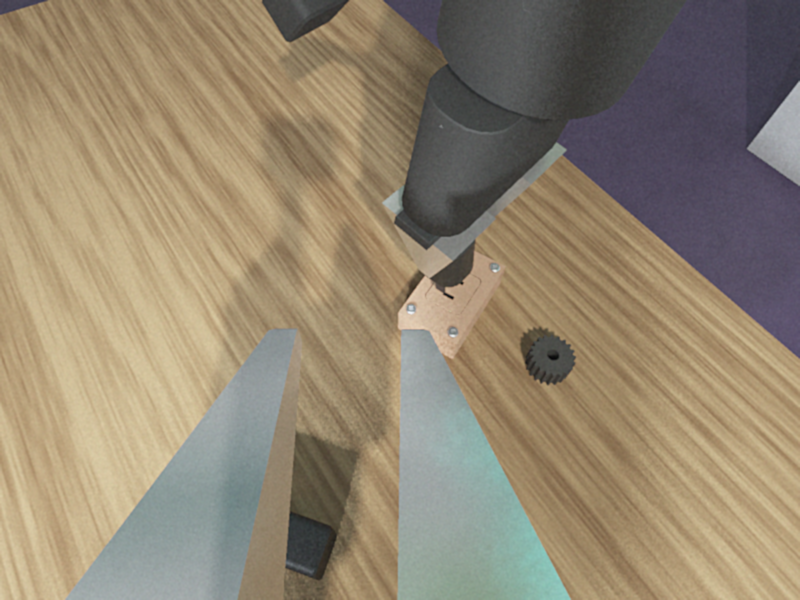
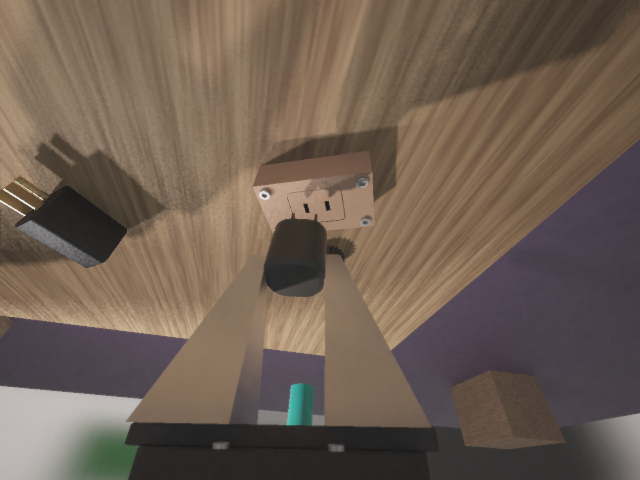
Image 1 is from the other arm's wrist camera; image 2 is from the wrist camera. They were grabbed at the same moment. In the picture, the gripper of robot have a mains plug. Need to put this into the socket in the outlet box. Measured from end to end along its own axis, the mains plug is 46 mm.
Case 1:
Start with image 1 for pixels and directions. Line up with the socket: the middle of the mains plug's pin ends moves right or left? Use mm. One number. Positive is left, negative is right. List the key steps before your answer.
Leading end at (447, 283), socket at (453, 288)
Gap along the axis ≈ 11.0 mm
Pushed straight in, it lands at (445, 293)
Its miss has a component of 7.0 px left
Scale that way ≈ 1.61 px/mm
Offset = 7.0 / 1.61 = 4.3 mm
=> -4.3
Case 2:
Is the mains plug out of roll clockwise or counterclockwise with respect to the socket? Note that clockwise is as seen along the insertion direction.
Clockwise
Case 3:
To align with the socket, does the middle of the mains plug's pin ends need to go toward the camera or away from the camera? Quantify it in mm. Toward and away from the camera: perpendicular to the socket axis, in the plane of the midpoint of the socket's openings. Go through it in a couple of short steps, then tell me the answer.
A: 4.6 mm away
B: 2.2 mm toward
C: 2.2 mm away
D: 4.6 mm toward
Image 1: leading end at (447, 283), socket at (453, 288)
Image 2: leading end at (305, 217), socket at (316, 207)
Let g be the gap along the axis, d the offset away from image 1's camera, and s the offset to the right in image 1
s ≈ -4.3 mm
In image 1 it looks 2.0 mm out along the axis: 0.54 g + 0.84 d + 0.01 s = 2.0
In image 2 it looks 6.3 mm out along the axis: 0.65 g - 0.42 d + 0.63 s = 6.3
Solving: g = 10.9 mm, d = -4.6 mm
=> A
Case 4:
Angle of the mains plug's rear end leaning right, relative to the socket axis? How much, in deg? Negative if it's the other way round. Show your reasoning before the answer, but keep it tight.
Leading end at (447, 283)
10 mm back along its center line: (447, 274)
If it were straight, that would be at (448, 274)
The difference has a component of 1.6 px left
At about 1.7 px/mm, that's 1.6 / 1.7 = 0.9 mm
Its rear end leans asin(0.9 / 10) = 5° that way, so its leading end points right
=> -5
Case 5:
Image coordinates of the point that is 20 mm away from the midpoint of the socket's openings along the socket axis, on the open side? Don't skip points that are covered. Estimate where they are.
(457, 270)
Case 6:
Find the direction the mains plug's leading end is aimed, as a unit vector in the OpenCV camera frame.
[0.08, 0.53, 0.84]
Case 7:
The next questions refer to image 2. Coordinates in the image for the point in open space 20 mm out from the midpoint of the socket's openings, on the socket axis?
(315, 231)
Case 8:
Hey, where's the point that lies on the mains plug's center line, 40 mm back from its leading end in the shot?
(295, 271)
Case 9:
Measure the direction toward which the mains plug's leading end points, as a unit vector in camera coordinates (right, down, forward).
[0.07, -0.67, 0.73]
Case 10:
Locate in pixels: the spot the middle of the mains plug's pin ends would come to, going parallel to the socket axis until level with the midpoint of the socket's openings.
(306, 204)
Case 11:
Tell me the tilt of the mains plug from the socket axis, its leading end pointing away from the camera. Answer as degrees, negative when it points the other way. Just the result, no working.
5
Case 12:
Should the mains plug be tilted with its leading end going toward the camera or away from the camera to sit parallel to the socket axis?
Toward
